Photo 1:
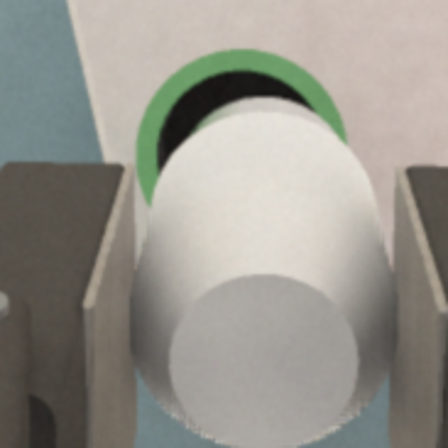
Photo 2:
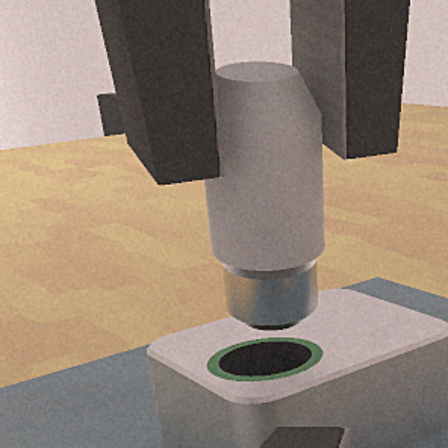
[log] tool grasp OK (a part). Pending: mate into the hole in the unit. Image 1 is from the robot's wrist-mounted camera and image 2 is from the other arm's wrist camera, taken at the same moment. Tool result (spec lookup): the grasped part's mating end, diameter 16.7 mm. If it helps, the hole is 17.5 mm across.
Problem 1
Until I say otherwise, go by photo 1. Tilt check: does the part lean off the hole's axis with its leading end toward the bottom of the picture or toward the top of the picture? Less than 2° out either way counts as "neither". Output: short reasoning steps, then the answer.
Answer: Leading end at (263, 175)
30 mm back along its center line: (263, 287)
If it were straight, that would be at (266, 216)
The difference has a component of 71.9 px toward the bottom of the picture
At about 12.9 px/mm, that's 71.9 / 12.9 = 5.6 mm
Its rear end leans asin(5.6 / 30) = 11° that way, so its leading end points toward the top of the picture
Final answer: Up

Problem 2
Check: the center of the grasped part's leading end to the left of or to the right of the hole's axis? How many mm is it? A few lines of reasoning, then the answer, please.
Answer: Leading end at (263, 175), hole at (241, 155)
Gap along the axis ≈ 8.6 mm
Pushed straight in, it lands at (262, 166)
Its miss has a component of 21.1 px right
Scale that way ≈ 9.78 px/mm
Offset = 21.1 / 9.78 = 2.2 mm
Final answer: 2.2 mm right

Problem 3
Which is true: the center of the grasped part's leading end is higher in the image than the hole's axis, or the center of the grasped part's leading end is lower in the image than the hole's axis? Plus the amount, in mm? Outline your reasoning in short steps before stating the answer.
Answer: Leading end at (263, 175), hole at (241, 155)
Gap along the axis ≈ 8.6 mm
Pushed straight in, it lands at (262, 166)
Its miss has a component of 11.2 px toward the bottom of the picture
Scale that way ≈ 9.76 px/mm
Offset = 11.2 / 9.76 = 1.1 mm
Final answer: 1.1 mm lower
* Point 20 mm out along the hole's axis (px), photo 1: (240, 176)
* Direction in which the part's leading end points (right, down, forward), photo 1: [0.01, -0.20, 0.98]
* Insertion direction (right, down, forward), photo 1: [0.00, -0.02, 1.00]
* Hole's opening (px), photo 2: (265, 358)
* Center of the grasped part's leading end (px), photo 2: (273, 314)
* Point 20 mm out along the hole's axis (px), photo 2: (252, 255)
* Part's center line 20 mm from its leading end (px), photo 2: (266, 214)
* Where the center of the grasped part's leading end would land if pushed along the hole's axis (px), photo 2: (278, 357)

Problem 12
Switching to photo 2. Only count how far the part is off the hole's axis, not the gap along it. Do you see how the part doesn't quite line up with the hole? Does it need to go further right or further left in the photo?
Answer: It needs to go further left.

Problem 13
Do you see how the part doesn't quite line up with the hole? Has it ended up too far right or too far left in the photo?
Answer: It's ended up too far right.

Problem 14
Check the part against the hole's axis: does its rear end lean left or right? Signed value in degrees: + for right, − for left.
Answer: 3

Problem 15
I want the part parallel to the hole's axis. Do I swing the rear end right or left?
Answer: Left
